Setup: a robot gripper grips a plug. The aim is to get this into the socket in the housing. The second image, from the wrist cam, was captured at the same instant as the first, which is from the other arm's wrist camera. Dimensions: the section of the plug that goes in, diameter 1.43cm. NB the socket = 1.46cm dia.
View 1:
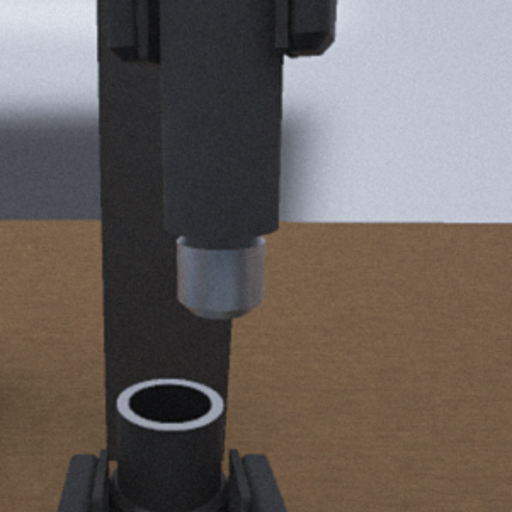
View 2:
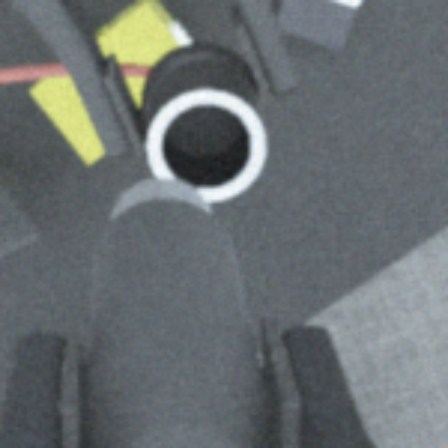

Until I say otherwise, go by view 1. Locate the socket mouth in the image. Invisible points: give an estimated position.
(170, 402)
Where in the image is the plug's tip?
(220, 309)
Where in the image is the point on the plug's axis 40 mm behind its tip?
(221, 56)
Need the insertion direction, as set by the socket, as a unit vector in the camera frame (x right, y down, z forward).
[0.00, 0.97, 0.26]
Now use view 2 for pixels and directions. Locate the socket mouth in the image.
(206, 146)
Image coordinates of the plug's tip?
(161, 219)
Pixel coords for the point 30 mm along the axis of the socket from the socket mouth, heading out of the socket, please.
(218, 232)
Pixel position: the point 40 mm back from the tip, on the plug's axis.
(173, 381)
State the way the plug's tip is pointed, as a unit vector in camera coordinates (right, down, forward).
[0.00, -0.21, 0.98]
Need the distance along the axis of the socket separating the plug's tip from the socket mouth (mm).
17 mm
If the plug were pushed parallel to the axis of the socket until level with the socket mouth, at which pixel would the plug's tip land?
(160, 173)
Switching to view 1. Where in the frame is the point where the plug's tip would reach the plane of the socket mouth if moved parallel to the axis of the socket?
(217, 398)
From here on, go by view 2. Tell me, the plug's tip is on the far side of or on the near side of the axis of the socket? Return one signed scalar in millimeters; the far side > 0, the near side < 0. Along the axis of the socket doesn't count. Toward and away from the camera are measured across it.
4
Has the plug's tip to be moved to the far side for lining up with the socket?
no
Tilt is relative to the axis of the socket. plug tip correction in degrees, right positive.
2
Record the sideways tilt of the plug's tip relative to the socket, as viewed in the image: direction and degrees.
Left, 2°
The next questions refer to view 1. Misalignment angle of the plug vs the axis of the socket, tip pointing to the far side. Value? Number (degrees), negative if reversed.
1
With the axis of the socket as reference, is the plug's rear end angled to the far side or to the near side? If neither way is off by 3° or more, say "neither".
neither
